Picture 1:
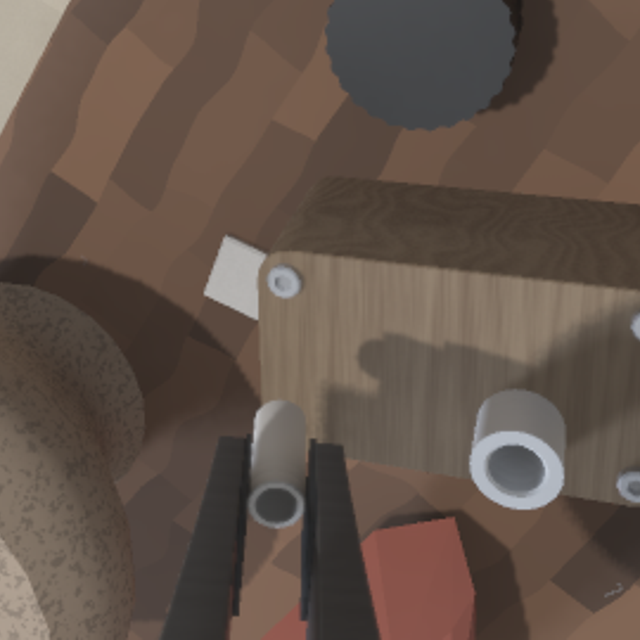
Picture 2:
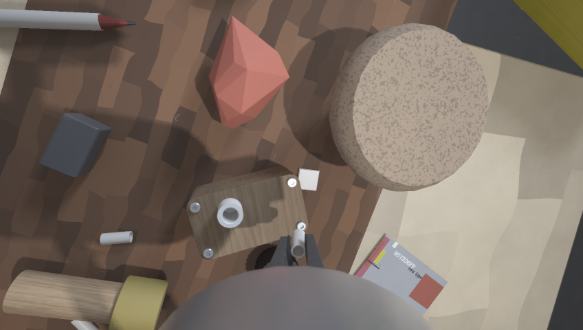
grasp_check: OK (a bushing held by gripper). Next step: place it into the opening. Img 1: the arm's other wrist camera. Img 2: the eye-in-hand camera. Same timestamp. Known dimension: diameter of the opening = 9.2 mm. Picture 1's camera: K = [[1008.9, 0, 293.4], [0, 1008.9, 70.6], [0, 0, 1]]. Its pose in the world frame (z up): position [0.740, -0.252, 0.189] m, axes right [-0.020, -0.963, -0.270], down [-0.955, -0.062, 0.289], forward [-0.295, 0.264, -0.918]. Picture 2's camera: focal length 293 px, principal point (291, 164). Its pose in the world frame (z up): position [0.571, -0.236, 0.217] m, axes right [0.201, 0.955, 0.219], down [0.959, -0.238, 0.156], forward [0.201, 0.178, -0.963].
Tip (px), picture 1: (280, 421)
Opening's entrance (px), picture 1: (516, 470)
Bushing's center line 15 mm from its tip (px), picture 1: (277, 490)
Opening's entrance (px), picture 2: (230, 215)
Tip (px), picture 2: (298, 235)
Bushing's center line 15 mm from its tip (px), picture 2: (298, 248)
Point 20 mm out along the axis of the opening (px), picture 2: (231, 228)
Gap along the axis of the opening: 17.9 mm
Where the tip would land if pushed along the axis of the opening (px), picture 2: (291, 224)
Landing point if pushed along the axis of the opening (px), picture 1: (310, 357)
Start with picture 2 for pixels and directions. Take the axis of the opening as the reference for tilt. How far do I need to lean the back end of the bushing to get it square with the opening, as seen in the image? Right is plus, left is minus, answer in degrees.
14.5°
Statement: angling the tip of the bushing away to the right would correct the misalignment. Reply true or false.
false
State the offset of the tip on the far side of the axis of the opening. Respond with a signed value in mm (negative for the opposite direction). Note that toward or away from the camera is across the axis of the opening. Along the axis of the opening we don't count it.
19.4
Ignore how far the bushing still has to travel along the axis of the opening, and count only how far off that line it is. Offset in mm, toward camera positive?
-19.4 mm
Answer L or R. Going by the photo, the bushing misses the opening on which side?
R
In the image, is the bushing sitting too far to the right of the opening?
Yes
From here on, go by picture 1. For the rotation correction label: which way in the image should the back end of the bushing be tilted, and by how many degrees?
Left, 14.3°
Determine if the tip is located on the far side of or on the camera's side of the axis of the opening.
Camera's side
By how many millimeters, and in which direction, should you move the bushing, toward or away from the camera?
8.5 mm away from the camera
